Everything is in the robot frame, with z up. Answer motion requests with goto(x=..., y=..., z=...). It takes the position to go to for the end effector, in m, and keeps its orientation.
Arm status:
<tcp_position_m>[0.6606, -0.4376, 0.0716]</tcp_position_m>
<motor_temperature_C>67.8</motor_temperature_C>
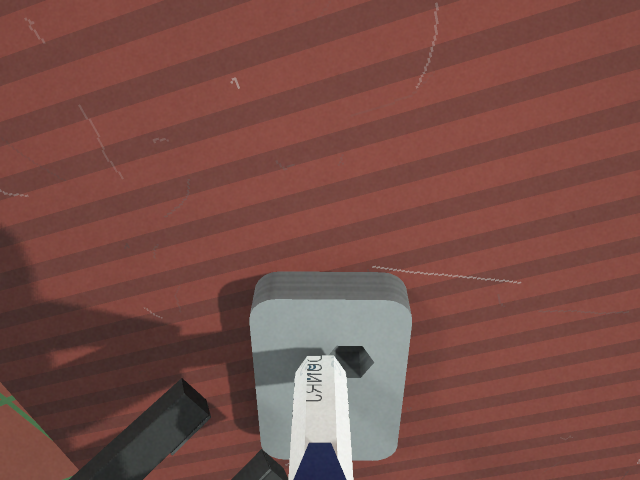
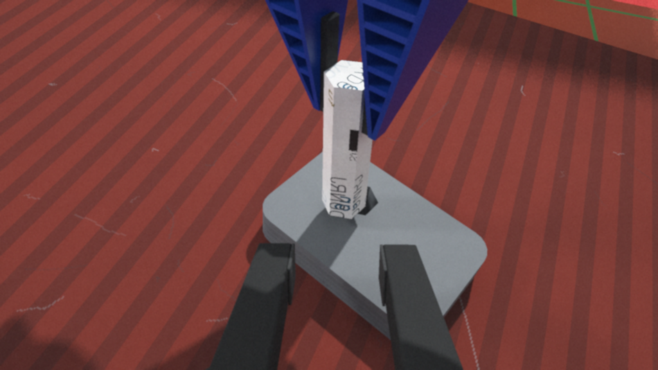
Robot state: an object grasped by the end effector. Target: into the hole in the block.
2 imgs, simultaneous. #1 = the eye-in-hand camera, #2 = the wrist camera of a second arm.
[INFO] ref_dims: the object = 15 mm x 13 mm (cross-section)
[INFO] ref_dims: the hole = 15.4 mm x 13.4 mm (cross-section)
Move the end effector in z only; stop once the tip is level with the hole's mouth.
goto(x=0.6606, y=-0.4376, z=0.0667)
